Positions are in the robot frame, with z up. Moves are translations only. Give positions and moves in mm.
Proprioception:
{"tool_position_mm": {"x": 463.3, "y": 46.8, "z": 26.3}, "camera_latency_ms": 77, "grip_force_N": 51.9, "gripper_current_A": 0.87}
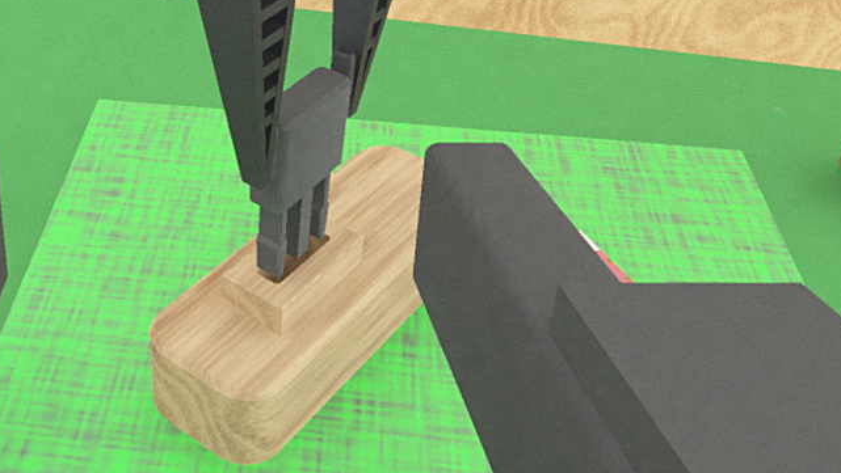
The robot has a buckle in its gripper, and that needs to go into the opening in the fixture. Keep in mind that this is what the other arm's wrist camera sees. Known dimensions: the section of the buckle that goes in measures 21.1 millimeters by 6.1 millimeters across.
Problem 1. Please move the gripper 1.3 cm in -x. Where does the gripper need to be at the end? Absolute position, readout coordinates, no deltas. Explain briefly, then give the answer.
Now at {"x": 463.3, "y": 46.8, "z": 26.3}
Move by {"x": -13.0, "y": 0.0, "z": 0.0}
x: 463.3 - 13.0 = 450.3
y: 46.8 + 0.0 = 46.8
z: 26.3 + 0.0 = 26.3
Answer: {"x": 450.3, "y": 46.8, "z": 26.3}
